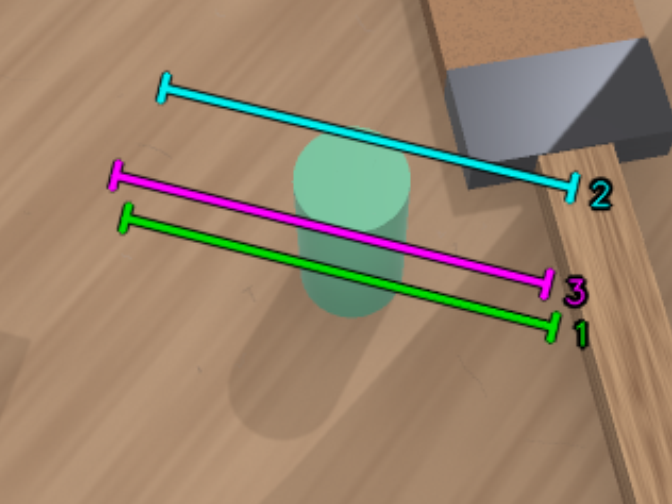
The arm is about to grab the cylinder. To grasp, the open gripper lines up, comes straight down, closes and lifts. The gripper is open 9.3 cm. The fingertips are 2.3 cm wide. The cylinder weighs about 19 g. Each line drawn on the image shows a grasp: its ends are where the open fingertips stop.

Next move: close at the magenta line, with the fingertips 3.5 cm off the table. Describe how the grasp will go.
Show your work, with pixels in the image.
Open fingertips: (115, 175) and (546, 284)
Way in: clear.
The fingers overlap it by 1.3 cm from their tips.
Width at the pads: 2.3 cm
Once gripped, the pads press on it head-on.
Weight: about 19 g
Center of mass: (351, 227), 0.4 cm horizontally from the middle of where it's gripped
The pads can hold that.
Answer: It's held firmly, and lifts cleanly.
